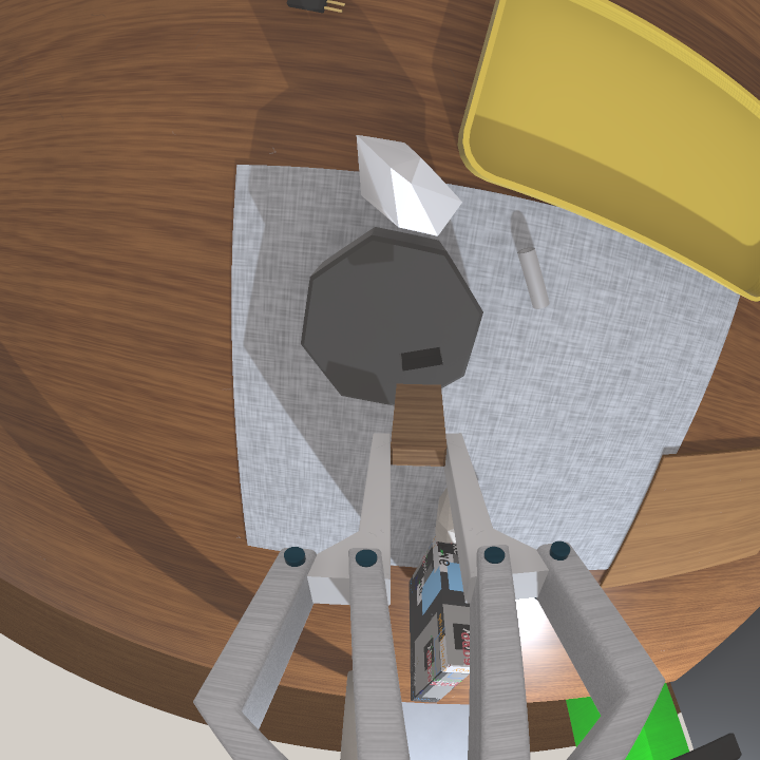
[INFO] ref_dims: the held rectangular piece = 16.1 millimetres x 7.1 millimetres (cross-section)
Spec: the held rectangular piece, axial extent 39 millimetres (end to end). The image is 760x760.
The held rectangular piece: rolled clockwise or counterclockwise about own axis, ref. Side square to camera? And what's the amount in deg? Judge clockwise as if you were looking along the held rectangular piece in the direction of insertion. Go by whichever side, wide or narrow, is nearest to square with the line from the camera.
Clockwise, 1.9°
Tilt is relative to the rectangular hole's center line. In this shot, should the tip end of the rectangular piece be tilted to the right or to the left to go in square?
It should be tilted to the left.
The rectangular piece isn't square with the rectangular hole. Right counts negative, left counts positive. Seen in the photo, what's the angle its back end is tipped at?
2.7°
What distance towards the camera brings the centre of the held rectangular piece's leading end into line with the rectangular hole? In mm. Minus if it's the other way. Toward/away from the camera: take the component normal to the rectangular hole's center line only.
3.8
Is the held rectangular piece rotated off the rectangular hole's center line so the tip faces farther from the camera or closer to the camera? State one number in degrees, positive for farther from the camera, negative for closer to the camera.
-0.2
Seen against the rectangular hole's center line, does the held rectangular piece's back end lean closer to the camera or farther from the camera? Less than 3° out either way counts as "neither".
neither
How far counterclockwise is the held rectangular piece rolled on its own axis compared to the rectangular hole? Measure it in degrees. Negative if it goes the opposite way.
-10.8
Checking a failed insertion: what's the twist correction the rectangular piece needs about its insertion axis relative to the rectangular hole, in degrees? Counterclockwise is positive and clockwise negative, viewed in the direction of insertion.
10.8°
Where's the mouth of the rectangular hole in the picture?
(421,359)
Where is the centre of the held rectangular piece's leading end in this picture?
(418,392)
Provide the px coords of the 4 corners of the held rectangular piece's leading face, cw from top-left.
(398,384), (438,385), (438,399), (398,398)
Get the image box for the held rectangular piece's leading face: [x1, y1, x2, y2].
[398, 384, 438, 399]
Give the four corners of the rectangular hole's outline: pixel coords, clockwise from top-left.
(399,353), (440,346), (443,364), (402,371)
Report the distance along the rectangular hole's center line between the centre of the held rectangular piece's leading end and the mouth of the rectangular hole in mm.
20.6 mm
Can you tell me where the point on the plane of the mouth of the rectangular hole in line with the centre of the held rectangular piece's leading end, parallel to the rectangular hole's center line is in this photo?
(416,368)
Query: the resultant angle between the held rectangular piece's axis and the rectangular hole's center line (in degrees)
2.7°
